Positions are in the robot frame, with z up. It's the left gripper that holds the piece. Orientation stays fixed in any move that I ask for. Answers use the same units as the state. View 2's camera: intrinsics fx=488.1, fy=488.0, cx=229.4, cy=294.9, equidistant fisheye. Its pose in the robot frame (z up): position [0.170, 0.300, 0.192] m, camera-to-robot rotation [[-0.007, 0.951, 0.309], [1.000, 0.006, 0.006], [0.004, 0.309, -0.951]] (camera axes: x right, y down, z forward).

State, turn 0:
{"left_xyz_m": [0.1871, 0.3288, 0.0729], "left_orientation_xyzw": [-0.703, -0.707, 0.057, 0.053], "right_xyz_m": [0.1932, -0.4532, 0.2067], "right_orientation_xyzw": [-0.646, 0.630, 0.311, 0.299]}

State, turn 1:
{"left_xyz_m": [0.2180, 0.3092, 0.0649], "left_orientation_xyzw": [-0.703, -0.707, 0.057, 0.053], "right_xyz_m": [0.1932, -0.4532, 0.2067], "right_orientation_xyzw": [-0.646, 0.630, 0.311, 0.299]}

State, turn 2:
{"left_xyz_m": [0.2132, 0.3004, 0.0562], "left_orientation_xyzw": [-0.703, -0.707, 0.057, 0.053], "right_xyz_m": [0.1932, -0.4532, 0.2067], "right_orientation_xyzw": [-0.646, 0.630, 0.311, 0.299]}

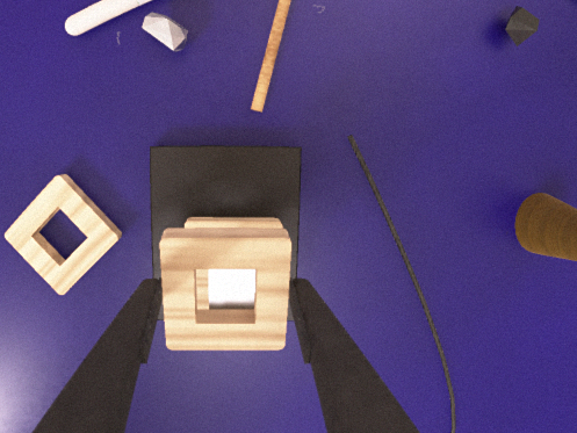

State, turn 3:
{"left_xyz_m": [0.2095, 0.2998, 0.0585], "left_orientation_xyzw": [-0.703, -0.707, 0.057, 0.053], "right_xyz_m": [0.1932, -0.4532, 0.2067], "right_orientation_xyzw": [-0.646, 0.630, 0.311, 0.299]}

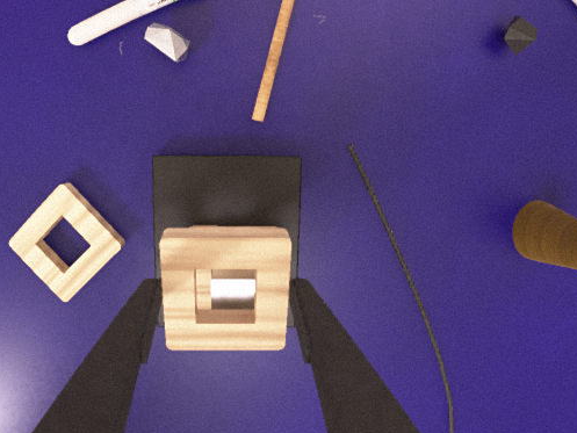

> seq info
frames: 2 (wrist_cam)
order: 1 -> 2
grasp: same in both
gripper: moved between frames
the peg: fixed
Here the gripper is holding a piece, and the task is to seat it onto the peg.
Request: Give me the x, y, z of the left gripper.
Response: [0.2095, 0.2998, 0.0585]
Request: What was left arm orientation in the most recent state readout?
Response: [-0.703, -0.707, 0.057, 0.053]
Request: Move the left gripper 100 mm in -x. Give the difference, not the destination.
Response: [-0.1000, 0.0000, 0.0000]
